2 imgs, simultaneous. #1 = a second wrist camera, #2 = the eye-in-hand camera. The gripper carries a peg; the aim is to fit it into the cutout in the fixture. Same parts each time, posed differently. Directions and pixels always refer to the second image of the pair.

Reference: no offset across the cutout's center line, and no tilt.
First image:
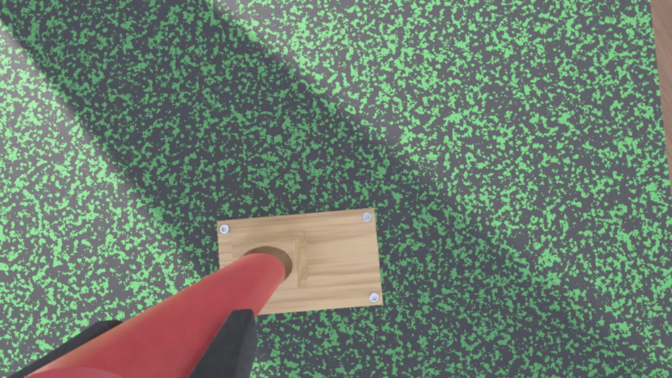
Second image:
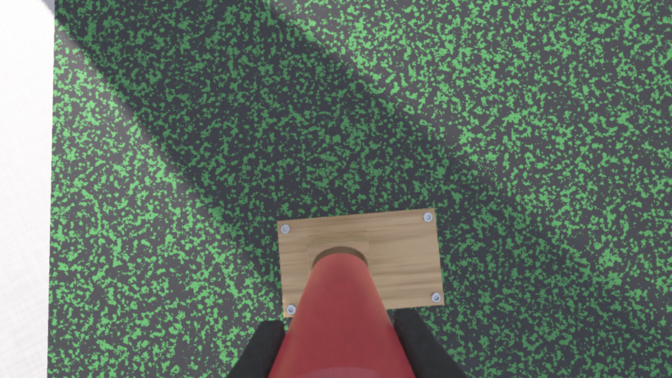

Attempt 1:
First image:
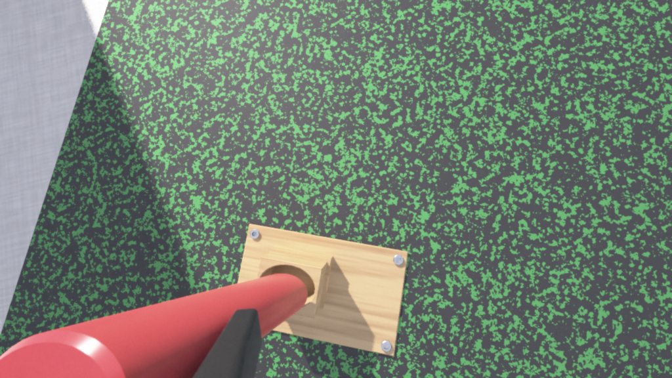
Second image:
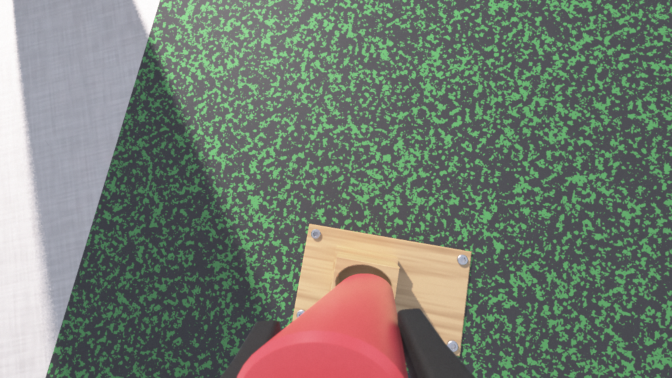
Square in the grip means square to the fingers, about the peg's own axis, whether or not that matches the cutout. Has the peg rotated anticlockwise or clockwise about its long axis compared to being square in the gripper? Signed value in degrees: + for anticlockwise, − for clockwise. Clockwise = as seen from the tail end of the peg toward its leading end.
-1
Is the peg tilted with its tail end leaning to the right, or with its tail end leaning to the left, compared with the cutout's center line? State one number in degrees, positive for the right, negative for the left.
-6
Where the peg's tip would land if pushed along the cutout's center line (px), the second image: (363, 288)

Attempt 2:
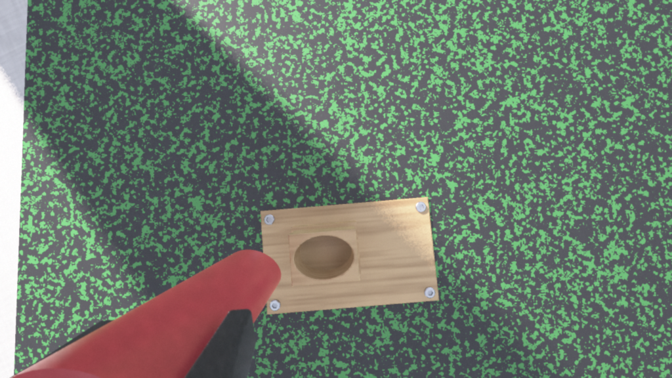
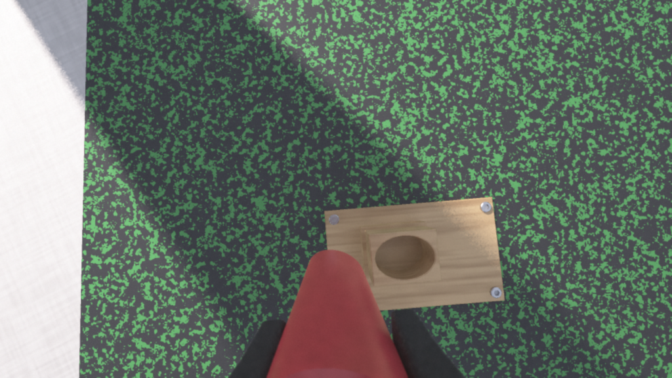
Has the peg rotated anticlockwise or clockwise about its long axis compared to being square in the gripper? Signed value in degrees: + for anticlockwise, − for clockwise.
-24
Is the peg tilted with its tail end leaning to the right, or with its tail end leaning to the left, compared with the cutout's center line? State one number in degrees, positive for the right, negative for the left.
+1
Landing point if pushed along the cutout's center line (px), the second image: (336, 269)

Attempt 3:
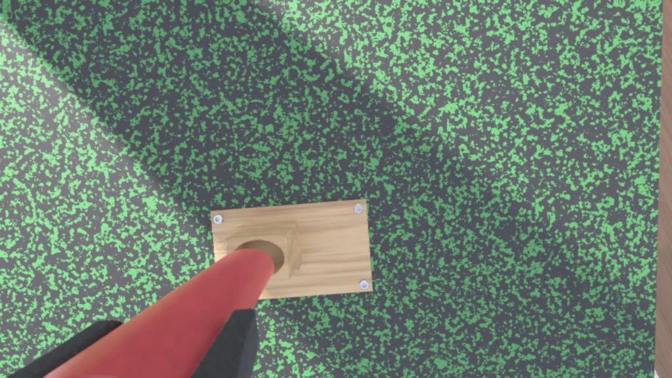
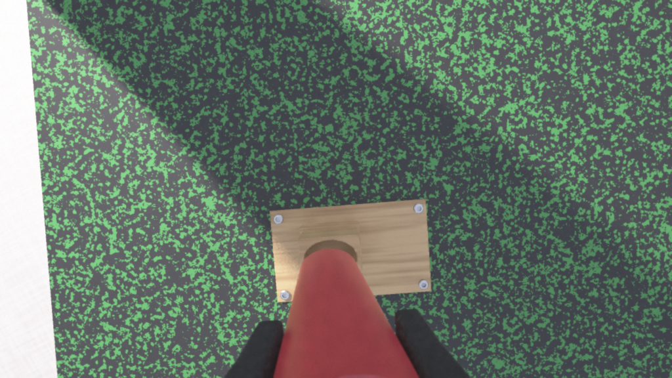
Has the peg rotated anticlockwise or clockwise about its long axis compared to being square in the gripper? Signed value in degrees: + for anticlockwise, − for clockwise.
0
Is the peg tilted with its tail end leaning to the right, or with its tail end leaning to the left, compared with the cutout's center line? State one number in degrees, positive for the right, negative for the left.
+4
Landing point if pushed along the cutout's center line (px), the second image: (329, 258)

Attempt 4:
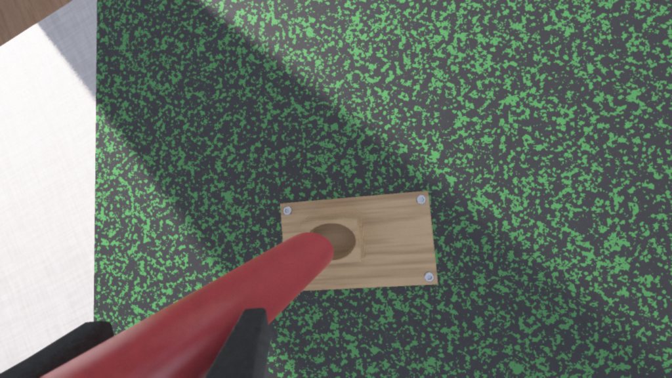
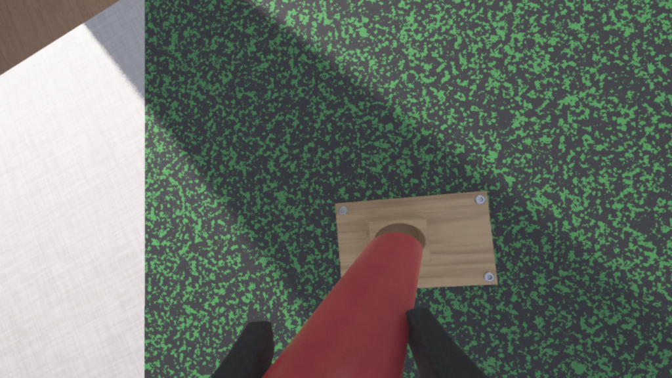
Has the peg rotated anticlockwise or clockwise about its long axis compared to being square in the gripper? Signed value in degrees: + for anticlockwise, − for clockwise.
+13
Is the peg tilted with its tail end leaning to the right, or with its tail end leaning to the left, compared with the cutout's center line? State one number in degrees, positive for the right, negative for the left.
-14
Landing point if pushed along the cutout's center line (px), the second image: (388, 242)

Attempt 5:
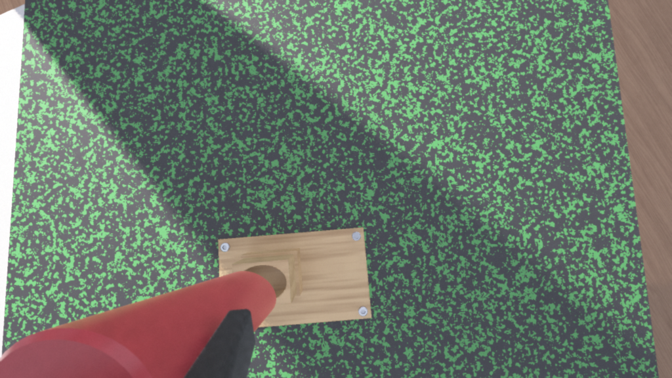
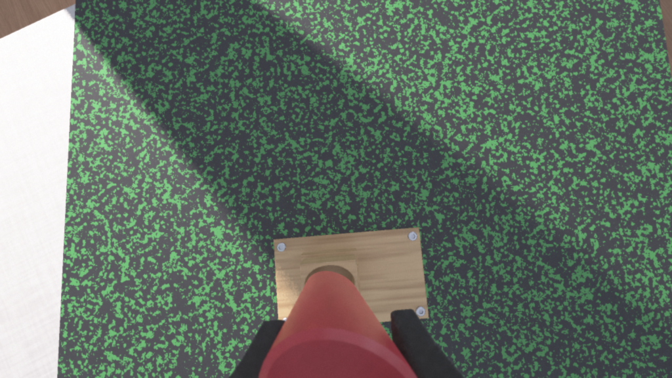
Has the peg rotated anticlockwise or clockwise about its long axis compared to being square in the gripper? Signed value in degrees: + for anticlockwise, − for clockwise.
-30
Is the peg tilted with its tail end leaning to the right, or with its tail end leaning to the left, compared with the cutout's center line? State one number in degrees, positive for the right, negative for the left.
+3
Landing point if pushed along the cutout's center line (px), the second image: (333, 278)
